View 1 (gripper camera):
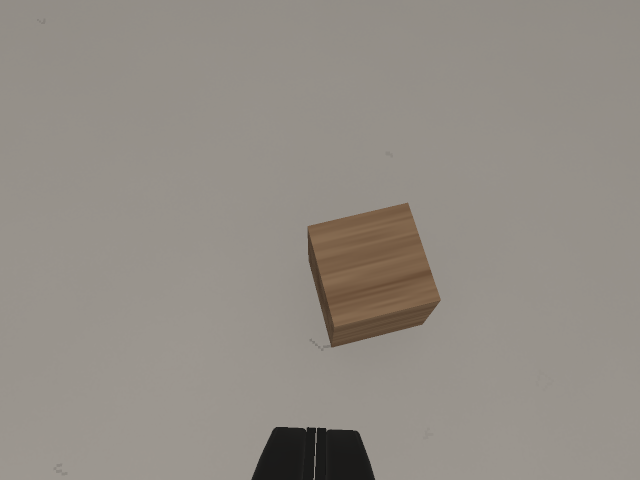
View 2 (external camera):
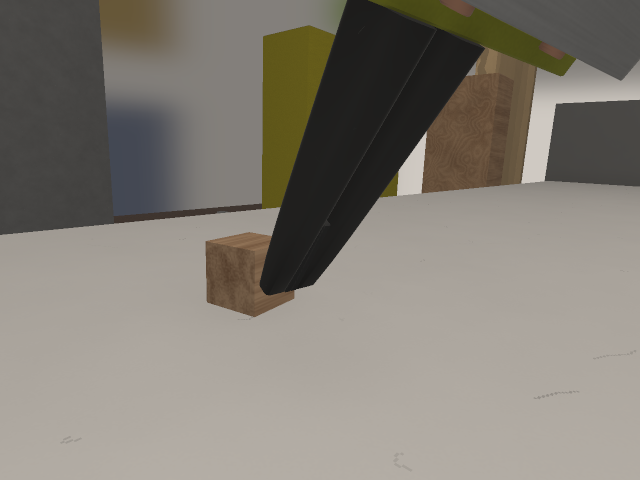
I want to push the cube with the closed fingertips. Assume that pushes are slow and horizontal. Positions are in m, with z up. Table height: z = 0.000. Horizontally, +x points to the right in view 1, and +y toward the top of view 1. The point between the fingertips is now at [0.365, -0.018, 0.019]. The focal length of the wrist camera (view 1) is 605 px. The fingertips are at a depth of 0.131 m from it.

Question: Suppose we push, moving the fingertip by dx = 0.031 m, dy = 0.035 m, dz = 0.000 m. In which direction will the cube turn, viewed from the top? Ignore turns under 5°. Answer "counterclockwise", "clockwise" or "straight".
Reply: counterclockwise

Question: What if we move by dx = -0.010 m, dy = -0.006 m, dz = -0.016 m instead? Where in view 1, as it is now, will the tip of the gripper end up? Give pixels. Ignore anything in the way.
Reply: [273, 466]

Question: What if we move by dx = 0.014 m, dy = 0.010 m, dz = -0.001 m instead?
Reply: [379, 391]

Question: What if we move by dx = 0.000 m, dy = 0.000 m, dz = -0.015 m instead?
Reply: [315, 441]

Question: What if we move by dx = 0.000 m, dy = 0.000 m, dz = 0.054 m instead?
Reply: [316, 416]

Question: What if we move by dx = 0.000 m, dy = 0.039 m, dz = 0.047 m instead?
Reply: [317, 176]
